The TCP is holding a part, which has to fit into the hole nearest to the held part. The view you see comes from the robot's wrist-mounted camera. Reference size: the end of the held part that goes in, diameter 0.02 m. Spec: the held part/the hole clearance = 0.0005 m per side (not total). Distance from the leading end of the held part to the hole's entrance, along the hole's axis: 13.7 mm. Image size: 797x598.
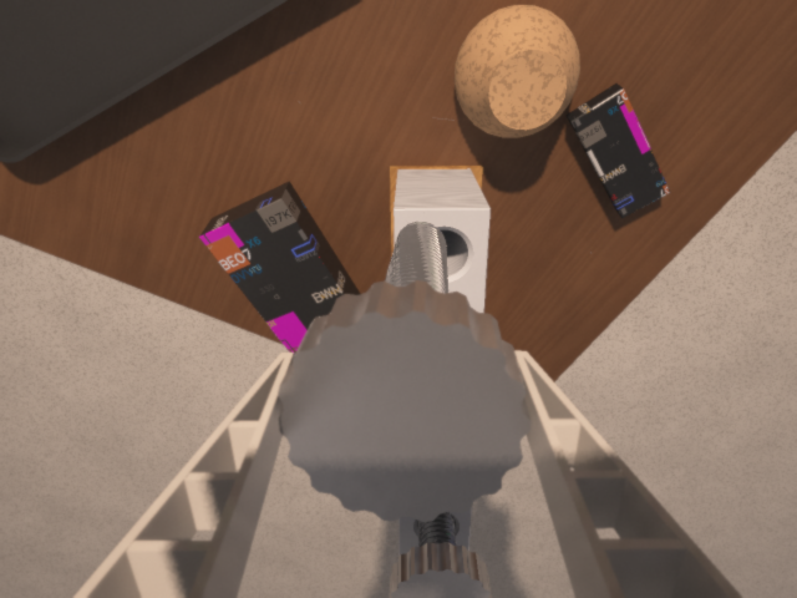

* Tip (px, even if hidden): (420, 245)
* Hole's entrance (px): (443, 255)
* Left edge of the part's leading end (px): (397, 247)
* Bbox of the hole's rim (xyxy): [418, 231, 468, 278]
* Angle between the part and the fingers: 5 degrees
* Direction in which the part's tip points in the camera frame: [0.07, -0.39, 0.92]
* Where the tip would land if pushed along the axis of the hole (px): (420, 234)
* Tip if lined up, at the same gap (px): (445, 267)
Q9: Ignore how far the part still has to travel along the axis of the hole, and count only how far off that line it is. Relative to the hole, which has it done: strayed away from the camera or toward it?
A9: toward
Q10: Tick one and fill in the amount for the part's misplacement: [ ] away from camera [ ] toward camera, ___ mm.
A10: Toward camera, 10.2 mm
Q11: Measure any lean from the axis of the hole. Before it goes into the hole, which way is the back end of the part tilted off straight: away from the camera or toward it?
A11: The back end is tilted 2° toward the camera.
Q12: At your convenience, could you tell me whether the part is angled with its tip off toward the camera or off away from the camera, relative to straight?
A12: Away
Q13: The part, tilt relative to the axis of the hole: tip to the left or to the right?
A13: Right
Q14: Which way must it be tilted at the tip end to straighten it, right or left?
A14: left
